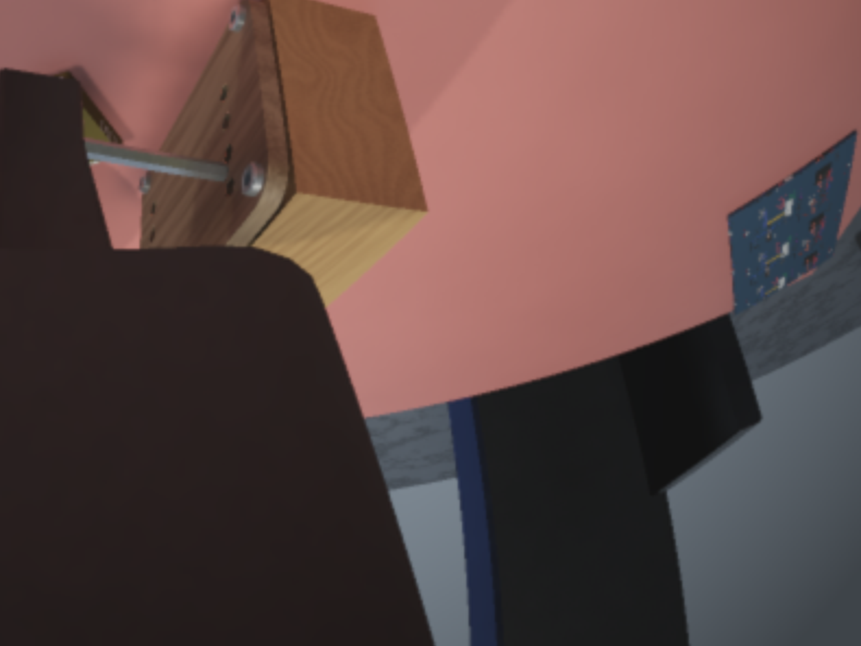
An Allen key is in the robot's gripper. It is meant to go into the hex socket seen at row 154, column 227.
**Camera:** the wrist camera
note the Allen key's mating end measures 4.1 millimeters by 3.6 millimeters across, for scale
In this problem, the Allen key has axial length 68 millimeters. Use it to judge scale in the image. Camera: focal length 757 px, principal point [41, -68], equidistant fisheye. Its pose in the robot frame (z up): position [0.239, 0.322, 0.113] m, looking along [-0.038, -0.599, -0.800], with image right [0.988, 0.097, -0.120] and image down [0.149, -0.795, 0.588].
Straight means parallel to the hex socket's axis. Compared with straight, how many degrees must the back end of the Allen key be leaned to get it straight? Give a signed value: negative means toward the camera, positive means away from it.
+5°

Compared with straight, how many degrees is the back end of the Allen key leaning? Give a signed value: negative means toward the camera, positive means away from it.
-5°

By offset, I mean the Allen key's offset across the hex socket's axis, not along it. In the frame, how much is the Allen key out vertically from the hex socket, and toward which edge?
3.9 mm, toward the bottom edge

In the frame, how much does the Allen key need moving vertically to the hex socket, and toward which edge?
3.9 mm, toward the top edge

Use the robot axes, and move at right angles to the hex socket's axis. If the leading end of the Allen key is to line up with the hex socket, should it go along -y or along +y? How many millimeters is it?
1.2 mm +y

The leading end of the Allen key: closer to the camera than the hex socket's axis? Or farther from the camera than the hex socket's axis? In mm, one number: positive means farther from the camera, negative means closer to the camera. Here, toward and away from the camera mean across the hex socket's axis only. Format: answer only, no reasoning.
-1.6

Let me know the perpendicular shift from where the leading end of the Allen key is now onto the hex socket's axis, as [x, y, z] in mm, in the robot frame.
[0.2, 1.2, -4.1]

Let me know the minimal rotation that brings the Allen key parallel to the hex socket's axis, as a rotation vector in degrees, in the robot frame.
[-1, -4, 3]

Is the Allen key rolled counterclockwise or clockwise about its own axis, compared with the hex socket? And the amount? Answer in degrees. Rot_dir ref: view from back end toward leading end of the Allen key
Can't tell exactly from this view: somewhere between 43° clockwise and 9° counterclockwise. I'd look again from closer, or from another side.
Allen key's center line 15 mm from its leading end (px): [159, 161]
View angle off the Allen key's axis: 65°

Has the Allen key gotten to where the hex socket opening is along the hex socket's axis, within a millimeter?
Yes
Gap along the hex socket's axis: 0.3 mm
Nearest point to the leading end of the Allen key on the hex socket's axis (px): [226, 153]
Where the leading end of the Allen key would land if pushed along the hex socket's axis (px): [226, 172]
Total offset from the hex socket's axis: 4.3 mm
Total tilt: 5°
